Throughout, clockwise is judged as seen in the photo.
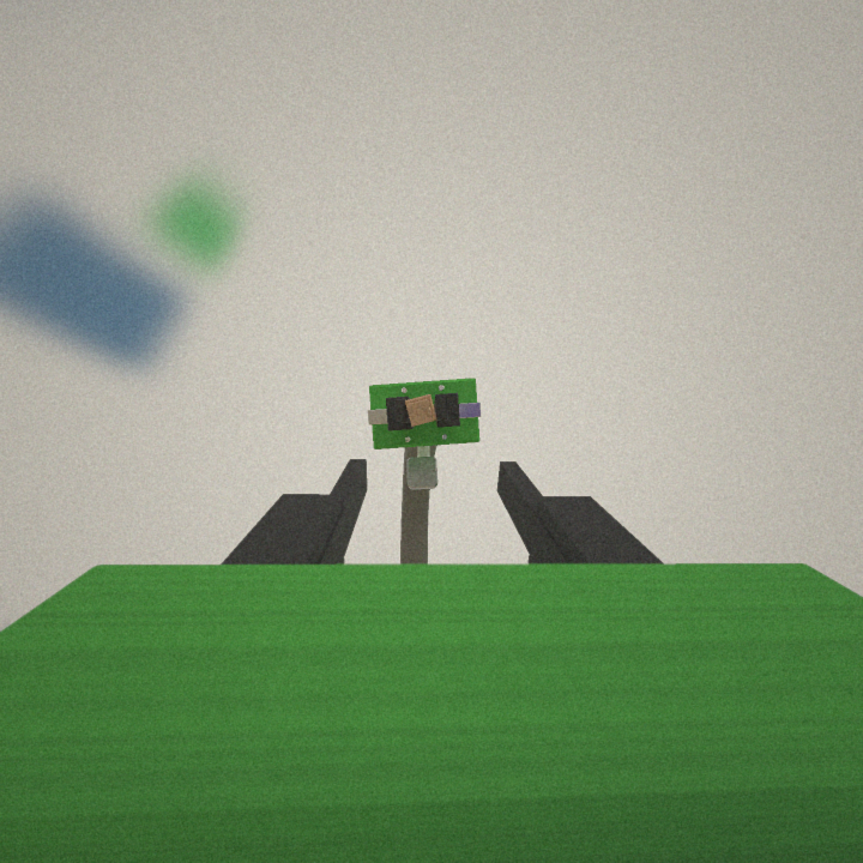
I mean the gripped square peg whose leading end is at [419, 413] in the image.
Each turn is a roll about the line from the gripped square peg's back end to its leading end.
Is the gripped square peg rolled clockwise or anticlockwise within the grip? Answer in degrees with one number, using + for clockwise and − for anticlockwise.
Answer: -11
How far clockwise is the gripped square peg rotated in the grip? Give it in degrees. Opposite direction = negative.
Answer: -11
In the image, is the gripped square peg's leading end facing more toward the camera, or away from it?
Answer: Toward
